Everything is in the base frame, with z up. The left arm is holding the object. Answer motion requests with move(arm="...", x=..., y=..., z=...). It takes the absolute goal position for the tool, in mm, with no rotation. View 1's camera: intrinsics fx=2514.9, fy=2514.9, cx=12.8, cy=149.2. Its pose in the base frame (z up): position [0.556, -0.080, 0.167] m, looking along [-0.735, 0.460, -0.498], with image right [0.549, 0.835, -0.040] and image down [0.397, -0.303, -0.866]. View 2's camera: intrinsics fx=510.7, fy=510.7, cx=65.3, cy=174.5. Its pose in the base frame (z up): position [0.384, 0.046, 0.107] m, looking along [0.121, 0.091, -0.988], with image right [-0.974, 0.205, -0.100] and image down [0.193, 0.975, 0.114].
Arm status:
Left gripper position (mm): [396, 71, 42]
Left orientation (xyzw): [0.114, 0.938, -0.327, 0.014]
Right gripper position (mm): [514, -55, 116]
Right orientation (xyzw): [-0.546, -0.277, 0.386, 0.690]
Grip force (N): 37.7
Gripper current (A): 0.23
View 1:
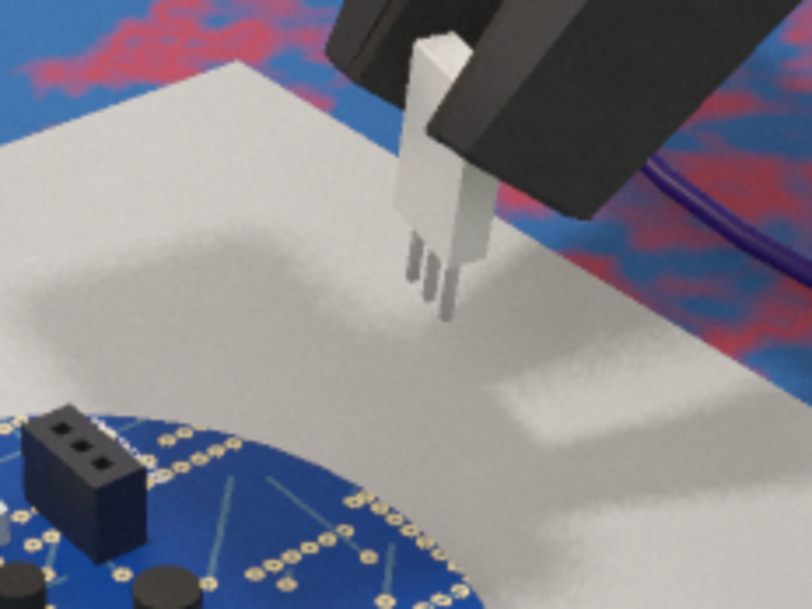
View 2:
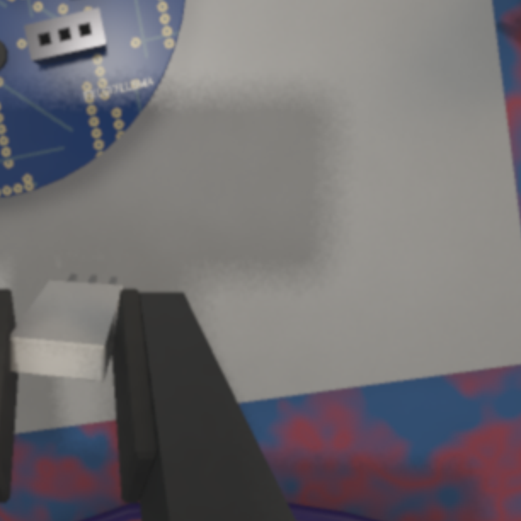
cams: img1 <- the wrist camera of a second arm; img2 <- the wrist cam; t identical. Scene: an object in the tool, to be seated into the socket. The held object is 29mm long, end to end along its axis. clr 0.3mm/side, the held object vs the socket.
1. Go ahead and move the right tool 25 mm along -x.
move(arm="right", x=489, y=-55, z=116)
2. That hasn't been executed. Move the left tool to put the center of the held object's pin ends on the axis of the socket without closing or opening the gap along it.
move(arm="left", x=393, y=29, z=42)
